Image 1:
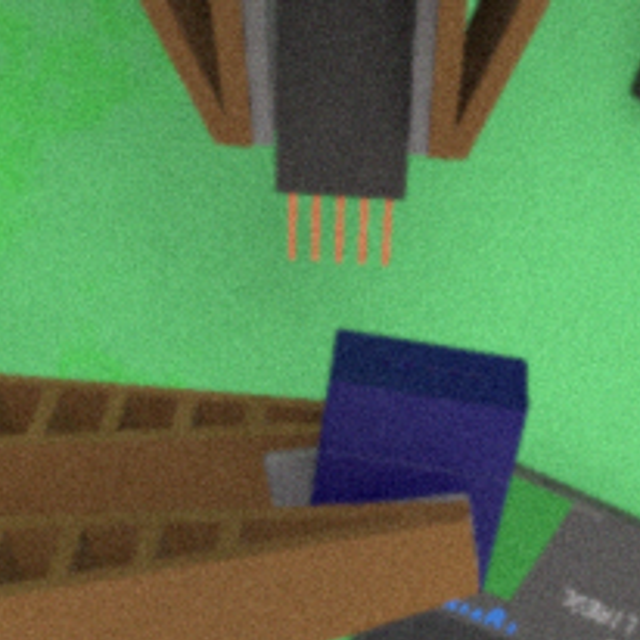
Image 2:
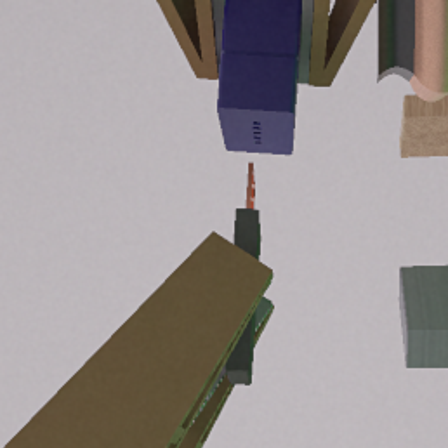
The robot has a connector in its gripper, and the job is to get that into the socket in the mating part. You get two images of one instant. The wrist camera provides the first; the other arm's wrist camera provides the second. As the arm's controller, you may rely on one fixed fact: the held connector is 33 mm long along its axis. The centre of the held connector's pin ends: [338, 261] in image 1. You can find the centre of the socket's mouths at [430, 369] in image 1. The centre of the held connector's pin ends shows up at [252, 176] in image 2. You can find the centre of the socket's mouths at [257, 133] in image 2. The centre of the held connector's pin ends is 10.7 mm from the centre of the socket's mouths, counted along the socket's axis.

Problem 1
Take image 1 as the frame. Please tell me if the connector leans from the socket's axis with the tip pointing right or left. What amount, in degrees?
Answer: 6 degrees right
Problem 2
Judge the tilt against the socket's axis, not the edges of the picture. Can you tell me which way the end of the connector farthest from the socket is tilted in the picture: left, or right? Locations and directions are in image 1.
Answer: Left
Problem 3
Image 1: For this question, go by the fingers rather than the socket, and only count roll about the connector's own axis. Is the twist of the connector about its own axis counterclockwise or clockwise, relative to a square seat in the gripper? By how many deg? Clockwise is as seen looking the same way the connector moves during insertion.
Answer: 0 degrees
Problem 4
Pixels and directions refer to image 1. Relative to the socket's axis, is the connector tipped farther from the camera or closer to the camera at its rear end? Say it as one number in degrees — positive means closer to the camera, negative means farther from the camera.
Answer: -1
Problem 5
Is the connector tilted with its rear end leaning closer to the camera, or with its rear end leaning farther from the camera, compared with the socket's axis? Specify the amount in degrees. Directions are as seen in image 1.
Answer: 1 degree farther
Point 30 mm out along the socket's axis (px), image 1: [484, 101]
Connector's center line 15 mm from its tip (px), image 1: [343, 119]
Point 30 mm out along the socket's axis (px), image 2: [244, 306]
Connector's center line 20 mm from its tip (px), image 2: [244, 299]
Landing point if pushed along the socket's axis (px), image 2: [257, 108]
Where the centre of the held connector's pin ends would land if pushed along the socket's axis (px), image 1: [325, 350]
